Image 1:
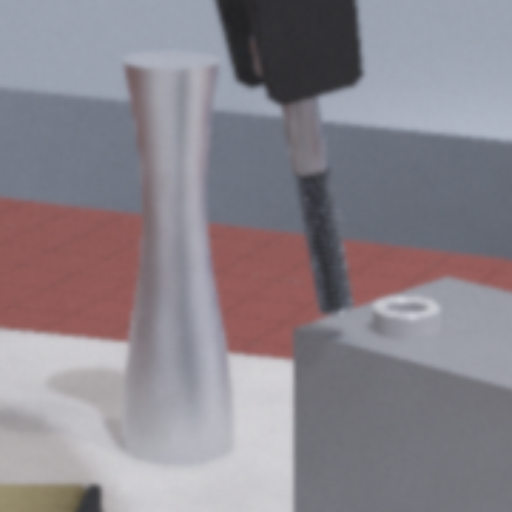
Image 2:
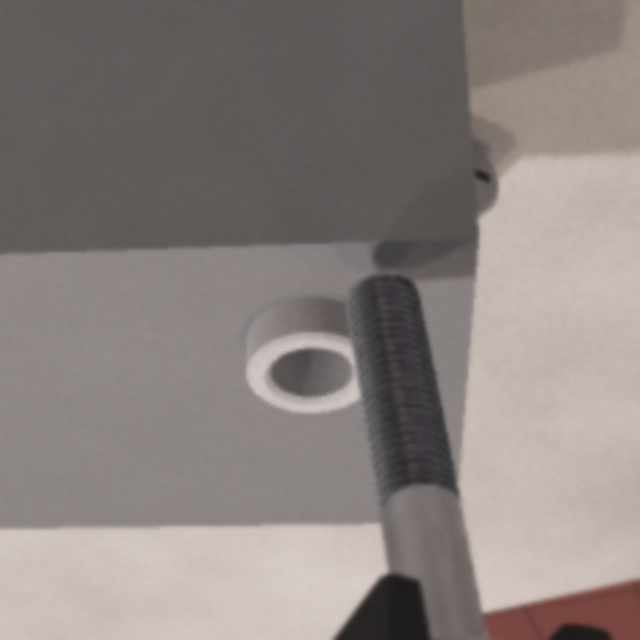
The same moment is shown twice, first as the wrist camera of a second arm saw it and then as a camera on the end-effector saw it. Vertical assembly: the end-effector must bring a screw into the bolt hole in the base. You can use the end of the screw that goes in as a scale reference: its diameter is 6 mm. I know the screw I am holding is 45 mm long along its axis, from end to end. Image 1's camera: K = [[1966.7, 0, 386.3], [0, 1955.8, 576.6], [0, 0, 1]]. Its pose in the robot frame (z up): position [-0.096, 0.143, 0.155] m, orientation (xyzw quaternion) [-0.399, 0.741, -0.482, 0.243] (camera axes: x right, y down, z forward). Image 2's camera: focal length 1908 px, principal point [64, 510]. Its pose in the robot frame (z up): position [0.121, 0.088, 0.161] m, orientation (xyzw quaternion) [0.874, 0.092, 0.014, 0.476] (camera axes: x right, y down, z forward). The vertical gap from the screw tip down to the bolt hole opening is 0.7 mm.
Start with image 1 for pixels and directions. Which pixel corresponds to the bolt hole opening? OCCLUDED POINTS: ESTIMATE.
[406, 305]

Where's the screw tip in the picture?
[336, 308]

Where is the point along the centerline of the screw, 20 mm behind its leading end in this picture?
[315, 190]

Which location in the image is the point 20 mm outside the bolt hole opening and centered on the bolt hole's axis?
[409, 184]

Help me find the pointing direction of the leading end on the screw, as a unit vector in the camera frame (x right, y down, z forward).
[0.15, 0.86, 0.49]

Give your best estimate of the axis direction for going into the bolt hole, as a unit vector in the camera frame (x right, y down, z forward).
[-0.02, 0.91, 0.42]

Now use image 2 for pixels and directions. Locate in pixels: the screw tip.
[382, 298]

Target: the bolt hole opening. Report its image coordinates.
[311, 376]

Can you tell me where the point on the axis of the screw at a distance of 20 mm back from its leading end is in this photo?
[414, 476]

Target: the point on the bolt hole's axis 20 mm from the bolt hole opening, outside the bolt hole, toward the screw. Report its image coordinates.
[313, 578]

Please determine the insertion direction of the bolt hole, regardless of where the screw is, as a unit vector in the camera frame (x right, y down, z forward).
[0.06, -0.84, 0.55]

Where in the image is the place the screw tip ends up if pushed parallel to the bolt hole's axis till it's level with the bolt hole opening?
[382, 292]

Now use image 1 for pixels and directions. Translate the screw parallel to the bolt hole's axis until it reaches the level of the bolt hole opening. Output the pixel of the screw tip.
[336, 312]

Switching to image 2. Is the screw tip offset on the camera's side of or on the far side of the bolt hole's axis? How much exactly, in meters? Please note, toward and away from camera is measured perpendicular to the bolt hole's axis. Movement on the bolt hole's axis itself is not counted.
0.0108 m to the camera's side

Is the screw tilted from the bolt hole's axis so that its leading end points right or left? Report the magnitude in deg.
5° left

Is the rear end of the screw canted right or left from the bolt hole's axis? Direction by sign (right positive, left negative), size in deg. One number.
5

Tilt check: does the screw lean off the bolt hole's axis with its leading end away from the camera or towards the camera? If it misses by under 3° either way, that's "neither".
Away

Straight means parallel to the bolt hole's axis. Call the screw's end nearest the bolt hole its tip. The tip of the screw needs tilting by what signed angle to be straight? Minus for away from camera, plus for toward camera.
+10°
